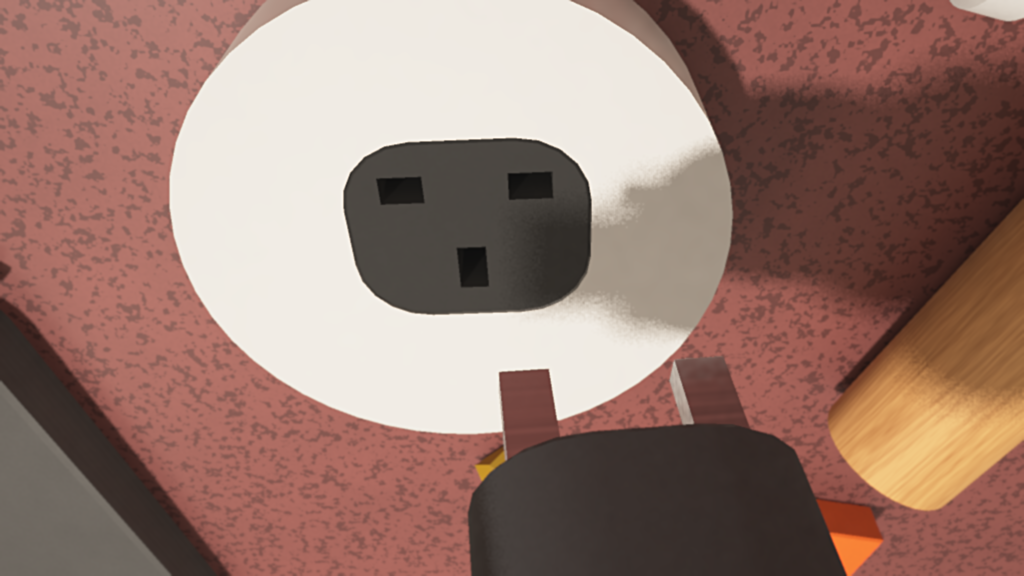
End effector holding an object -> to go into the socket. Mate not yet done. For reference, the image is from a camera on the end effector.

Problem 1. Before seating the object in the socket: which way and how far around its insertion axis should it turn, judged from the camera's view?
counterclockwise 3°
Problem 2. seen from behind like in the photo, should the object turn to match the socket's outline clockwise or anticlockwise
anticlockwise
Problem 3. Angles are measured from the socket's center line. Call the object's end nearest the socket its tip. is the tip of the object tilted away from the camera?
no
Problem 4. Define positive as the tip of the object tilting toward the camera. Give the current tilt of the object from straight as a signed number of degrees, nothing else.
5
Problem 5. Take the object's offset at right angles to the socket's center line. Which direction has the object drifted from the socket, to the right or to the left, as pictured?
It has drifted to the right.
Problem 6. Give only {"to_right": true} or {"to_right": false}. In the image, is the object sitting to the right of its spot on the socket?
{"to_right": true}
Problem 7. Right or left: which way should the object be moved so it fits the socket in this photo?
left
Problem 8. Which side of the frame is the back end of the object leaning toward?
Right
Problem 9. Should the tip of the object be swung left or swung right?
It should be swung right.
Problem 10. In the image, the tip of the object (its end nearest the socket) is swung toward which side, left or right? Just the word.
left
